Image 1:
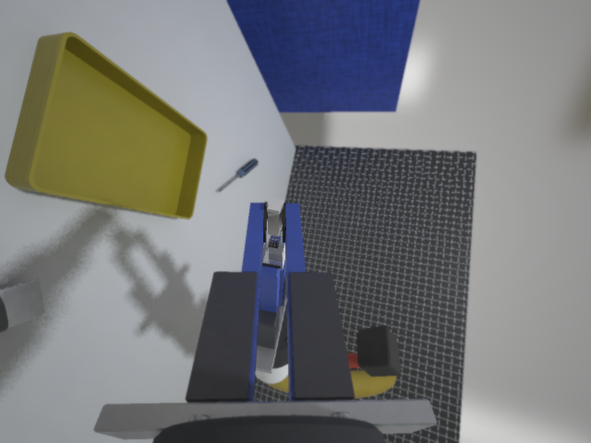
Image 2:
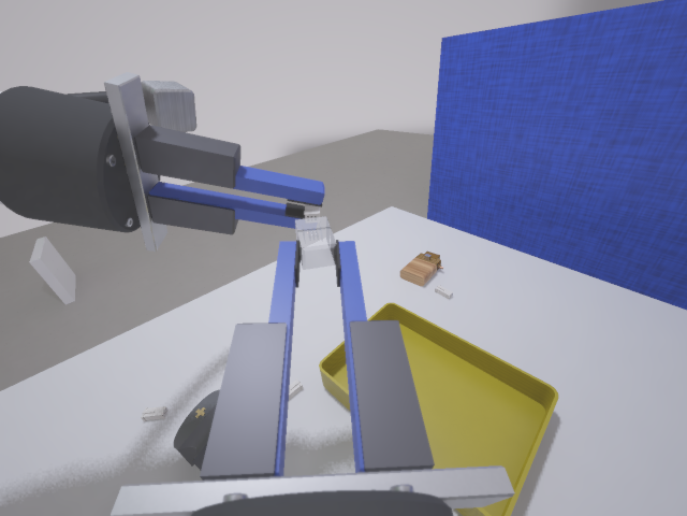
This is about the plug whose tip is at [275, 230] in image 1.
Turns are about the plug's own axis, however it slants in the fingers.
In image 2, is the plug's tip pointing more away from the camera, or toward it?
toward

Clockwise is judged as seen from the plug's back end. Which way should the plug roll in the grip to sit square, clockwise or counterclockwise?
counterclockwise

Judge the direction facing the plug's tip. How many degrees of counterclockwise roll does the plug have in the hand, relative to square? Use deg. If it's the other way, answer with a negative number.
15

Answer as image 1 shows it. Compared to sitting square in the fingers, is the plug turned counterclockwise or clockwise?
clockwise
